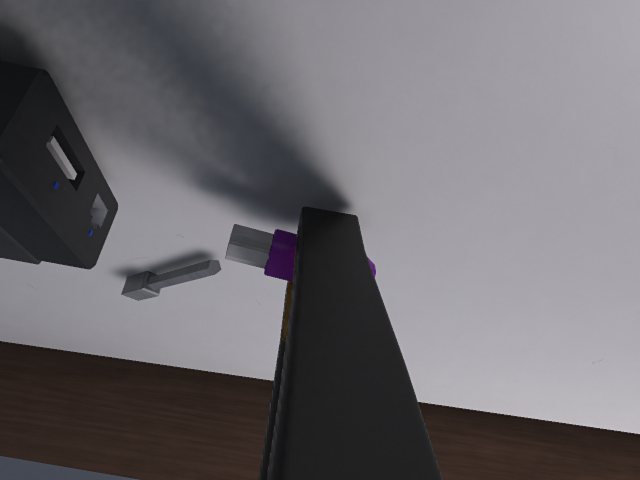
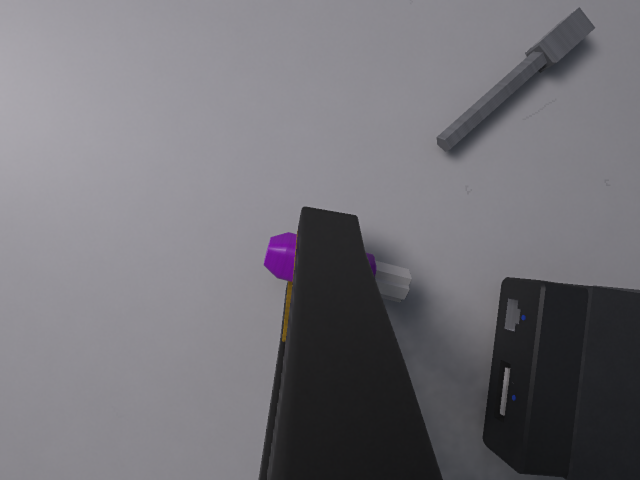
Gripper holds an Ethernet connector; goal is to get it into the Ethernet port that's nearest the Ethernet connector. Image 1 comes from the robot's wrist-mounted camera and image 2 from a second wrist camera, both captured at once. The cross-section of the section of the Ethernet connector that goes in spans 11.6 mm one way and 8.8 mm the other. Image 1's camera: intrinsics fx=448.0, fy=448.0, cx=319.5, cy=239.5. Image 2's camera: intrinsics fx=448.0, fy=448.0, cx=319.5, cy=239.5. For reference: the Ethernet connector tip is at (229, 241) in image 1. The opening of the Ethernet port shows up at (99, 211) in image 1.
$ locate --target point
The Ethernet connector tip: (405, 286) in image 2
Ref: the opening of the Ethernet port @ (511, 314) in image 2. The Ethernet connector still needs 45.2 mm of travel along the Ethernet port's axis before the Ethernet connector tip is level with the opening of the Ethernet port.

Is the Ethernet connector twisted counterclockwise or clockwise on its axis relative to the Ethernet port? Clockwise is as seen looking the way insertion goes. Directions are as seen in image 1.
Clockwise
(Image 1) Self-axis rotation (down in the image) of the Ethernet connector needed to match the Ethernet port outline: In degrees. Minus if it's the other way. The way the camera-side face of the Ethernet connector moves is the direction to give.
+33.4
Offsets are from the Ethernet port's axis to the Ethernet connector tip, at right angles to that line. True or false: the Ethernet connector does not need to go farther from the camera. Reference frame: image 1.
True
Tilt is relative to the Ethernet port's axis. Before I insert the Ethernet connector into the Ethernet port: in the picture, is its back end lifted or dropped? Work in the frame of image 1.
Dropped
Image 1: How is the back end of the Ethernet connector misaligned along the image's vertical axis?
Tilted down
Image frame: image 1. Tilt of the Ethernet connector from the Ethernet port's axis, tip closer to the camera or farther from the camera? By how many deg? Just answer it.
5.0° closer
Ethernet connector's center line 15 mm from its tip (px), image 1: (269, 251)
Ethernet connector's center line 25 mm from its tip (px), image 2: (343, 270)
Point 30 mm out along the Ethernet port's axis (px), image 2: (440, 305)
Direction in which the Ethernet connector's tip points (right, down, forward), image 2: [0.96, 0.25, 0.15]
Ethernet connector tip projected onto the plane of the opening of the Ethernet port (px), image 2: (512, 300)
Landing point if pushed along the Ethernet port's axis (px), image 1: (104, 217)
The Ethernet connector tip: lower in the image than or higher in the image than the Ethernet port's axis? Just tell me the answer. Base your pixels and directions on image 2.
Higher
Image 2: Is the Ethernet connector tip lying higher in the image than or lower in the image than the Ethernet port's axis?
Higher
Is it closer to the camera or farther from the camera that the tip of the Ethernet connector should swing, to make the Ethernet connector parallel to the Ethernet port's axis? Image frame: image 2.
Closer
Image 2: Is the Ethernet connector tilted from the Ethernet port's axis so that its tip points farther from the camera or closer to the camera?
Farther
